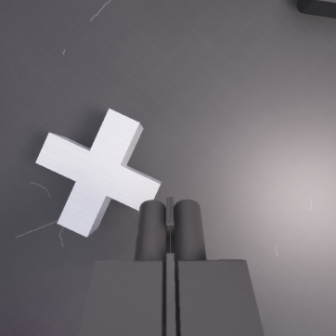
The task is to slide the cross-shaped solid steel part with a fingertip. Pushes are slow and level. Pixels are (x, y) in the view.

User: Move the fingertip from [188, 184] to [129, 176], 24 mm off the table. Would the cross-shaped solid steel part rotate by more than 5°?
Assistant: No.

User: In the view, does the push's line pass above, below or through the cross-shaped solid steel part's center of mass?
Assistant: Through it

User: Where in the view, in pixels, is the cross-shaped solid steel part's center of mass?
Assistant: [103, 172]
